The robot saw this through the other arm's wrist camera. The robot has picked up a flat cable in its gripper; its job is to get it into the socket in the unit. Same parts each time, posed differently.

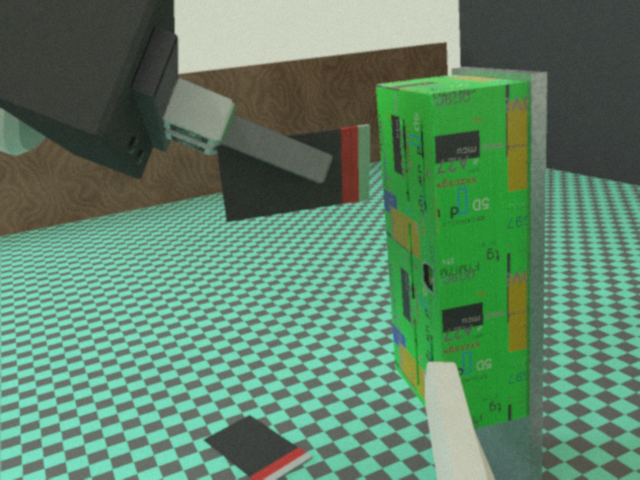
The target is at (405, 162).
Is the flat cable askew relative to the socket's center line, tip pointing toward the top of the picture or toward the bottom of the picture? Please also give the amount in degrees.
0°
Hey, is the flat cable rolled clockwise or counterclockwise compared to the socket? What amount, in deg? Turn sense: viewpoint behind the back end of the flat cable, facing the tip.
Clockwise, 13°
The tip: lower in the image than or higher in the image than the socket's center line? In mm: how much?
Higher, 1.6 mm
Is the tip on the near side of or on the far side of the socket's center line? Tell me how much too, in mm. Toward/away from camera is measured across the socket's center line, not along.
Far side, 5.8 mm
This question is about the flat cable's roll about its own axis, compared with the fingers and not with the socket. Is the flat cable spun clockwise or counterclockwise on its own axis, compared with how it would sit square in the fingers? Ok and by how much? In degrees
Clockwise, 28°
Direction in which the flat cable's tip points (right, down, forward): [0.97, -0.16, 0.20]
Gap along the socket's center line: 11.2 mm

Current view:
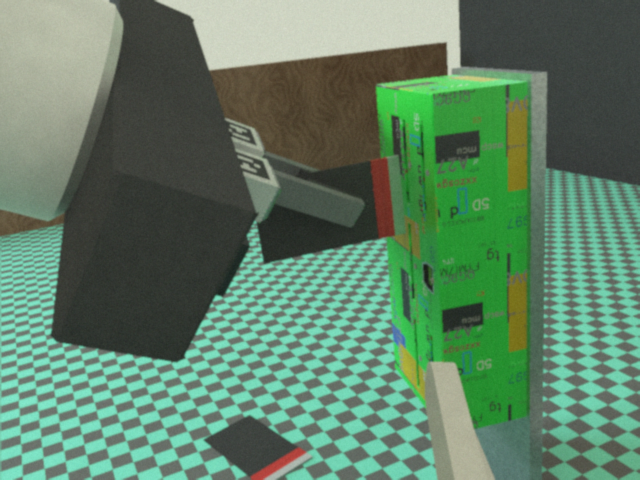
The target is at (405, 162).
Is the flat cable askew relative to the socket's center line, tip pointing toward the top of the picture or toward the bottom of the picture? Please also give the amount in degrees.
Up, 3°
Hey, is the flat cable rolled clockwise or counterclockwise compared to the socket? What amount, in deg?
Clockwise, 1°
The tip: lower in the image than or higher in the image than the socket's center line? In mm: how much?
Lower, 10.8 mm
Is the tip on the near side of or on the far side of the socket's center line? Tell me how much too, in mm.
Far side, 3.3 mm
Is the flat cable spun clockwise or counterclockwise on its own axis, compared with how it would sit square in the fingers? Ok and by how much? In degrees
Counterclockwise, 17°
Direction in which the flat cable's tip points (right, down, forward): [0.96, -0.21, 0.18]
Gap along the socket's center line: 2.0 mm

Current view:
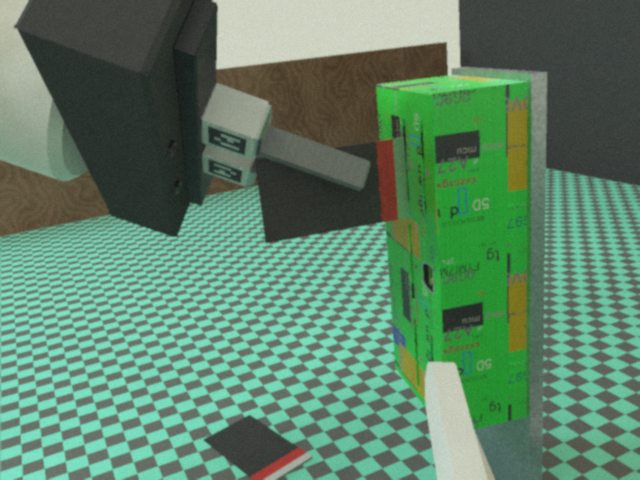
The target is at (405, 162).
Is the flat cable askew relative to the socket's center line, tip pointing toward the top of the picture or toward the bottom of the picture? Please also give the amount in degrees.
0°
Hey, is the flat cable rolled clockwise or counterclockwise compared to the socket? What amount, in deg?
Counterclockwise, 2°
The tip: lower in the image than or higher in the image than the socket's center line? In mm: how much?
Lower, 5.3 mm
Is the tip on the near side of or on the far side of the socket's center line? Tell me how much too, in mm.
Far side, 1.7 mm
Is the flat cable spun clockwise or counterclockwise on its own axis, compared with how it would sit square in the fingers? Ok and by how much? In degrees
Clockwise, 30°
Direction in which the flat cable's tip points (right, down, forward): [0.95, -0.17, 0.25]
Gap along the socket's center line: 0.2 mm

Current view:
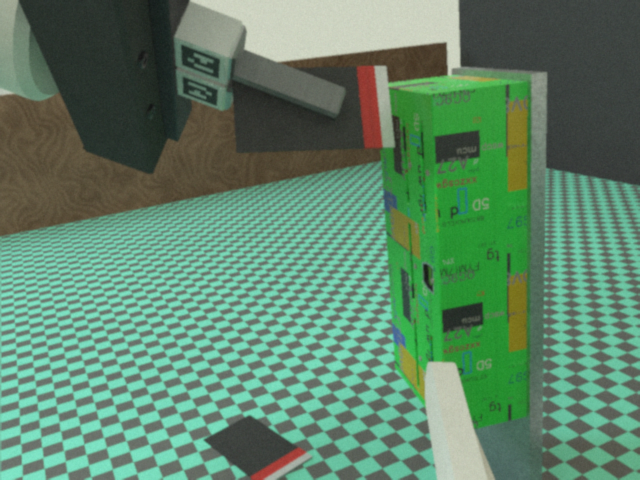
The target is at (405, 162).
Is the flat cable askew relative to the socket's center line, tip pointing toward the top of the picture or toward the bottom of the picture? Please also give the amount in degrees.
Down, 6°
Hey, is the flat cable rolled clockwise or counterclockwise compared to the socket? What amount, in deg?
Counterclockwise, 27°
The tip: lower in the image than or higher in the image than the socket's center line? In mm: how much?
Higher, 19.2 mm
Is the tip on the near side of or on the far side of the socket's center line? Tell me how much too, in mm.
Near side, 3.3 mm
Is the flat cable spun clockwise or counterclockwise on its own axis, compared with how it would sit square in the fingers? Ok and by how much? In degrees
Clockwise, 4°
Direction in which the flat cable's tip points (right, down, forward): [0.99, -0.06, 0.16]
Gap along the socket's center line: 4.4 mm

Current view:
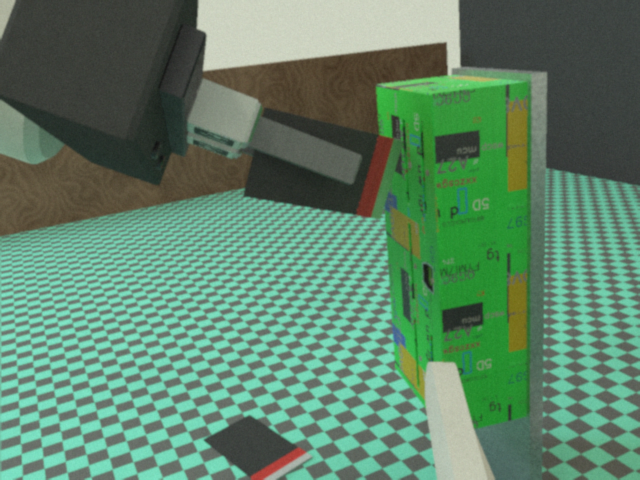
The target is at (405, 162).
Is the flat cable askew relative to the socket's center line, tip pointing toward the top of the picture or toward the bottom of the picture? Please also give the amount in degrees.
Down, 17°
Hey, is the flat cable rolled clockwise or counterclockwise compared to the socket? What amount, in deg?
Clockwise, 3°
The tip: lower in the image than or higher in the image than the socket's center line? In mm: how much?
Lower, 5.2 mm
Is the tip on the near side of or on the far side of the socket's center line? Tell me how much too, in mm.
Far side, 2.7 mm
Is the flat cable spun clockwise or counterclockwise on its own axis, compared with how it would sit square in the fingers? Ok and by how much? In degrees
Clockwise, 16°
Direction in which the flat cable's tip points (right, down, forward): [0.87, 0.13, 0.48]
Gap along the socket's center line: 5.3 mm

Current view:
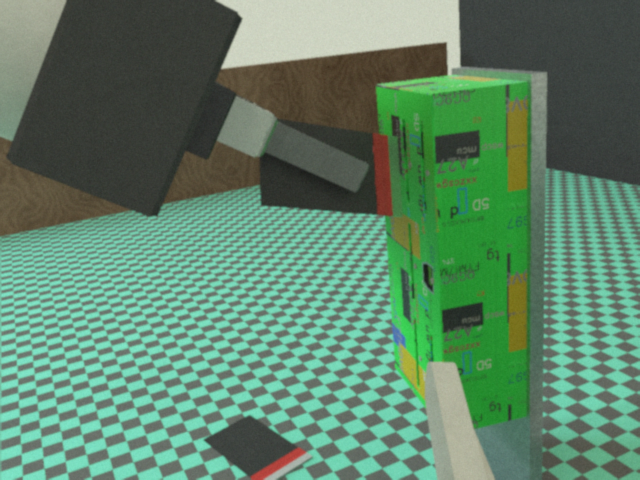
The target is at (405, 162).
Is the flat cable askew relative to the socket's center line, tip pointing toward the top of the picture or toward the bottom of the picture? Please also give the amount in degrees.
Down, 13°
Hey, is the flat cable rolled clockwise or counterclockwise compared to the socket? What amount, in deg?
Counterclockwise, 26°
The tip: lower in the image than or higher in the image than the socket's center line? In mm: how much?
Lower, 4.3 mm
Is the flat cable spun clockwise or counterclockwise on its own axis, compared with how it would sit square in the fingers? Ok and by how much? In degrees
Counterclockwise, 28°
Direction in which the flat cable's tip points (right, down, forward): [0.88, 0.05, 0.47]
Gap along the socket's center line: 3.2 mm
